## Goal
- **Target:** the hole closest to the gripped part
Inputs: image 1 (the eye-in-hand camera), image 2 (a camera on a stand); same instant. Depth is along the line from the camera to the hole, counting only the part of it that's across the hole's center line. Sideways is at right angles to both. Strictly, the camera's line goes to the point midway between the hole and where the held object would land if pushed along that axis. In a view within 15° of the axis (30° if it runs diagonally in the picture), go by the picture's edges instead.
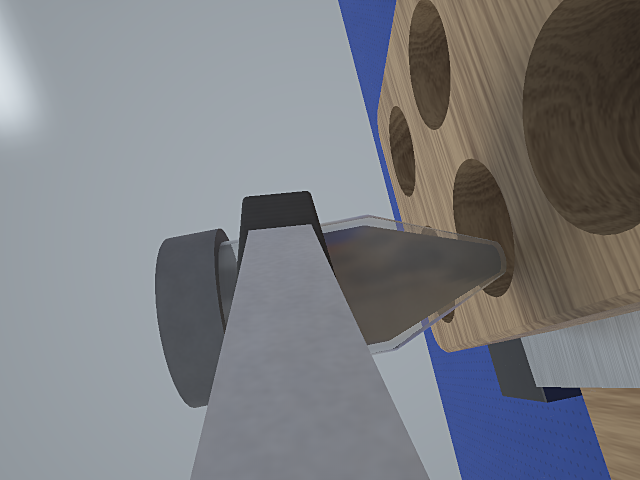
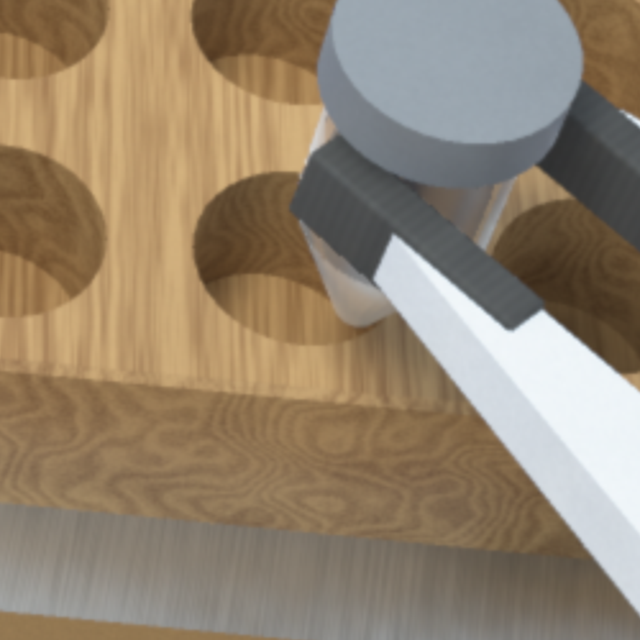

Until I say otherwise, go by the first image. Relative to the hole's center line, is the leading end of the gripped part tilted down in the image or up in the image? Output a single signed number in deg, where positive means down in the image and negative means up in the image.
0
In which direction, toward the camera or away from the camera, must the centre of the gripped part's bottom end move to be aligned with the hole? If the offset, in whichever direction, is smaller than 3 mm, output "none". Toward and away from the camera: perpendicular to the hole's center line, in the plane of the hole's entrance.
Away
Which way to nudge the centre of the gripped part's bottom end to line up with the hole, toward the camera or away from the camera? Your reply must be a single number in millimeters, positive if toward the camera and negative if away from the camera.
-9
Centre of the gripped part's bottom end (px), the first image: [498, 257]
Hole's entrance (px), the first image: [479, 228]
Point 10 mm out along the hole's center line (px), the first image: [433, 237]
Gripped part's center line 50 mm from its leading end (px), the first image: [236, 310]
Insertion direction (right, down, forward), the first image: [0.98, -0.19, 0.04]
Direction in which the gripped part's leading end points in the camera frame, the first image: [0.98, -0.19, 0.05]
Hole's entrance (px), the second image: [298, 256]
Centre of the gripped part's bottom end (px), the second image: [356, 306]
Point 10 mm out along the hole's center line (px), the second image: [311, 215]
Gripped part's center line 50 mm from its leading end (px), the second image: [439, 88]
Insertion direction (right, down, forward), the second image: [-0.02, 0.61, 0.79]
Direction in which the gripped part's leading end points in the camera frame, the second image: [-0.03, 0.61, 0.79]
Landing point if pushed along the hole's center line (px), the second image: [354, 312]
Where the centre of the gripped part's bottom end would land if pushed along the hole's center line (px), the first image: [505, 256]
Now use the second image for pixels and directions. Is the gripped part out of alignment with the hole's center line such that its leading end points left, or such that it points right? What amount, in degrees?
Left, 1°
